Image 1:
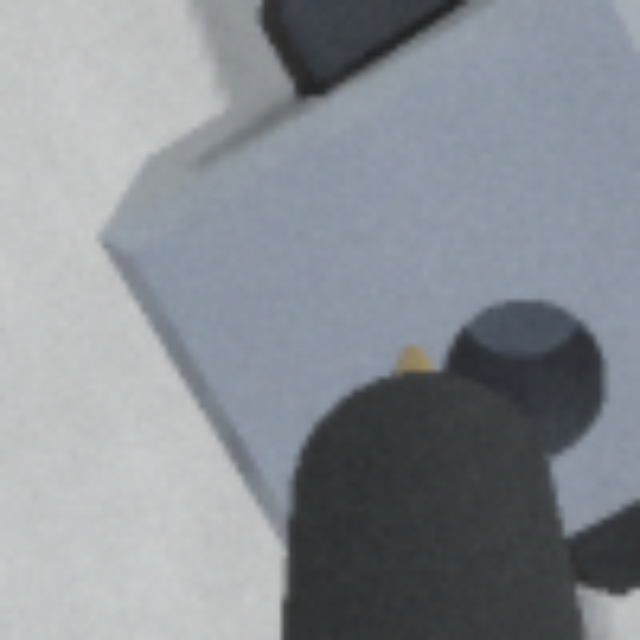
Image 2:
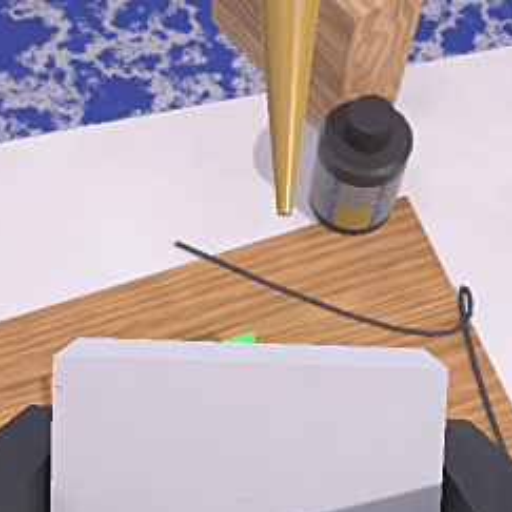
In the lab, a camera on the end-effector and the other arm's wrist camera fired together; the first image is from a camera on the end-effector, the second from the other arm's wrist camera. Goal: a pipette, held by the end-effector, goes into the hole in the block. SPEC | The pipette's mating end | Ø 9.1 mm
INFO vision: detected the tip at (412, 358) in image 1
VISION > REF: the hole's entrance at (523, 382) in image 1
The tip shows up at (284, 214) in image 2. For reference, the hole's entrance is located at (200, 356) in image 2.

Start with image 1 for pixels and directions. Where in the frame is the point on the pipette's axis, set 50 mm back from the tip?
(428, 593)
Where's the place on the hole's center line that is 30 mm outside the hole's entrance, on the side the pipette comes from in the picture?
(525, 499)
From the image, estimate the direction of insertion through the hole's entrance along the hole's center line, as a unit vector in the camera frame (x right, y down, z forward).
[0.04, -0.48, 0.88]
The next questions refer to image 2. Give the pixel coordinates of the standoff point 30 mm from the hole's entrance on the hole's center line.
(208, 101)
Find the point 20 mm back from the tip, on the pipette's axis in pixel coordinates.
(287, 43)
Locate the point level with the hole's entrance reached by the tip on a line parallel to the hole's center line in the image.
(278, 361)
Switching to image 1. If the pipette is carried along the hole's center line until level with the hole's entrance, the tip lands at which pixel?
(420, 297)
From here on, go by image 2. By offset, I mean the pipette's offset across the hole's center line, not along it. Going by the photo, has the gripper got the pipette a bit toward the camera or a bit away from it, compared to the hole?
A bit away from the camera, 3.8 mm.
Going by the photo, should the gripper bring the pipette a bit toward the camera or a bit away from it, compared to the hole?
A bit toward the camera, 3.8 mm.
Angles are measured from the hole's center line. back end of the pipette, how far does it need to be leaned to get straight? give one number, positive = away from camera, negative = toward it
+3°
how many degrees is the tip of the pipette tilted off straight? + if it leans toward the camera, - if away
-3°
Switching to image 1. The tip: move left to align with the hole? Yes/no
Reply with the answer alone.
no
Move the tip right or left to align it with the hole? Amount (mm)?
right, 8.1 mm
